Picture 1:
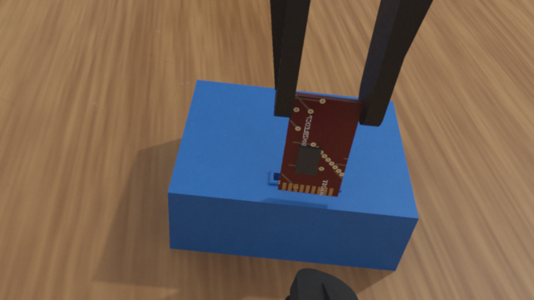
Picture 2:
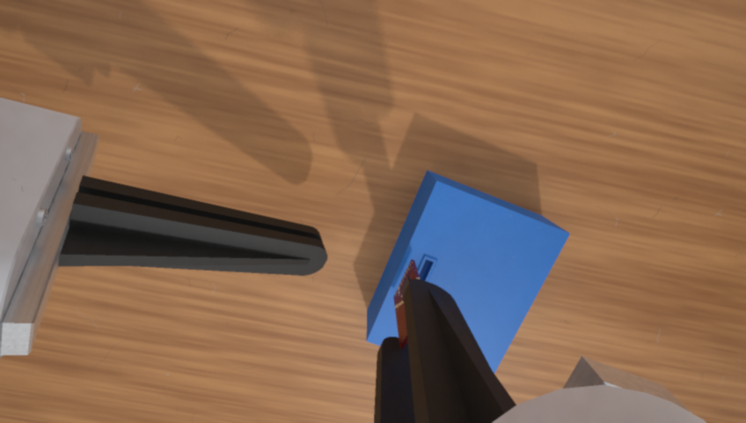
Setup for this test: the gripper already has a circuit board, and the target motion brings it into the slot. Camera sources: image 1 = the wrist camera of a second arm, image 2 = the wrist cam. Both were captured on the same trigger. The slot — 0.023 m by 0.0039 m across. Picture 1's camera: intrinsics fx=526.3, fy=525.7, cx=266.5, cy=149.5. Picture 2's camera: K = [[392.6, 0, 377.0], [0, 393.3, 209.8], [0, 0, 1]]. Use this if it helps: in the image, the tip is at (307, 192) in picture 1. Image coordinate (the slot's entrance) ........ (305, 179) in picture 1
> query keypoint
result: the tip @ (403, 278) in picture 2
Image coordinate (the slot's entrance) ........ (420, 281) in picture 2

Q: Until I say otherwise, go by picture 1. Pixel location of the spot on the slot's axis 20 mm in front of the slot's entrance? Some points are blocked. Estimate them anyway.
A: (314, 137)
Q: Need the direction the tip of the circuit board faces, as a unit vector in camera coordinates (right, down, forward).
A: [-0.10, 0.74, 0.67]
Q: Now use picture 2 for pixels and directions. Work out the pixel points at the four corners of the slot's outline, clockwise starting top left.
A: (426, 259), (433, 262), (414, 303), (407, 301)
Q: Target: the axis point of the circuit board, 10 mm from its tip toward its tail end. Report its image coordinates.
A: (405, 288)
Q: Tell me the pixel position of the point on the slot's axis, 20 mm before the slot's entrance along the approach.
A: (426, 302)
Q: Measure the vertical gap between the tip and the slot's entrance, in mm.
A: 3
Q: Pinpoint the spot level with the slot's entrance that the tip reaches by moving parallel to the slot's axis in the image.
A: (403, 276)
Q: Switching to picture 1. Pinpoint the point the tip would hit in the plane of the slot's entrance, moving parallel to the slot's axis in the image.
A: (306, 197)
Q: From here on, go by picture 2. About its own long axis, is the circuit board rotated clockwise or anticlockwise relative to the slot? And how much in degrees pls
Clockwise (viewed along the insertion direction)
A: 1° clockwise
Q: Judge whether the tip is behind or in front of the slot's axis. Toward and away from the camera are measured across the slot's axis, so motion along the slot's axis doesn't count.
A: in front
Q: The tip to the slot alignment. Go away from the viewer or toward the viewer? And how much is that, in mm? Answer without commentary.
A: 5 mm away
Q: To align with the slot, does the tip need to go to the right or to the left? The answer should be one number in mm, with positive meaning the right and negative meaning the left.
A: +7
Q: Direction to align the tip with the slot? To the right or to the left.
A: right
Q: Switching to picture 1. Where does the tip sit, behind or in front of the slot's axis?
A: in front
